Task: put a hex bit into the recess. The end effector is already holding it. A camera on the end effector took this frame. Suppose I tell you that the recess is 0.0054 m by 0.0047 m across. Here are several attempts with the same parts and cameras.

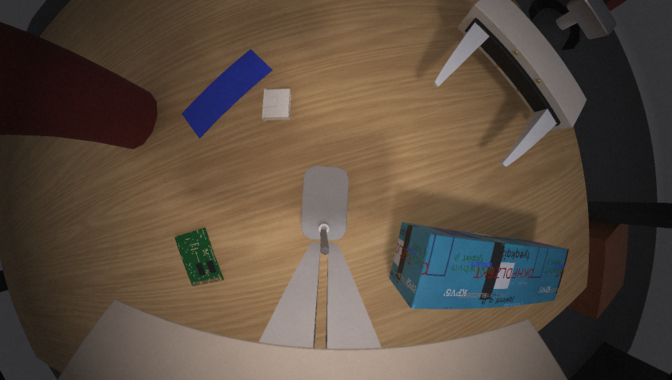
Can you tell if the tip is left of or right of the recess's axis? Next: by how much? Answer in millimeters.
0 mm
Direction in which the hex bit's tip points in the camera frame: [-0.07, -0.05, 1.00]

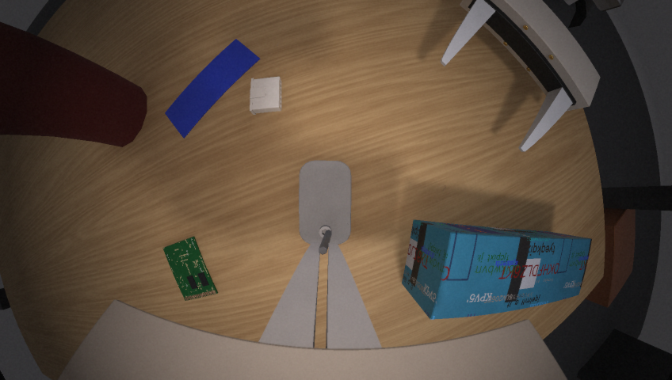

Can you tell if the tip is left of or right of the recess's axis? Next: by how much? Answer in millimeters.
2 mm right
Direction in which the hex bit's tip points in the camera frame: [0.05, -0.04, 1.00]
